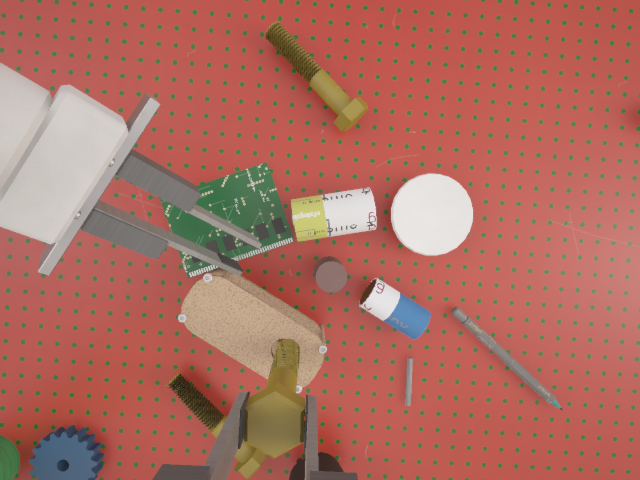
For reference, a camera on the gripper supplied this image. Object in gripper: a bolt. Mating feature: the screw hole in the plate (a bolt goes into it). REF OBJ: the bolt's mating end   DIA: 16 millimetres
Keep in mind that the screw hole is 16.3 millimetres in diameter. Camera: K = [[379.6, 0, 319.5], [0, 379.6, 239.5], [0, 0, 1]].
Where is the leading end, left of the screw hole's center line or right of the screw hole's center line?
right
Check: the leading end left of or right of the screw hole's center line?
right
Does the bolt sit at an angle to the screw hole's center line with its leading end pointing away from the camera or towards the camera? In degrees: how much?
1° towards
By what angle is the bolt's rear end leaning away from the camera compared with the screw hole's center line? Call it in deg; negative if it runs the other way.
1
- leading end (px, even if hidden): (288,349)
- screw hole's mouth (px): (283,350)
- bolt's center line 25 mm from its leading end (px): (285,363)
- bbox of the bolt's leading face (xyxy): [277, 339, 299, 360]
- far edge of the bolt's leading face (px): (286,360)
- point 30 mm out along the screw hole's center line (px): (279,366)
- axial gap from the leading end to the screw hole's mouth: 0.3 mm
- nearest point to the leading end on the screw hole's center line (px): (283,350)
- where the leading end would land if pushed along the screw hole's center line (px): (288,349)
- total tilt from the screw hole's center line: 2°
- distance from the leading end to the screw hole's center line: 3.5 mm
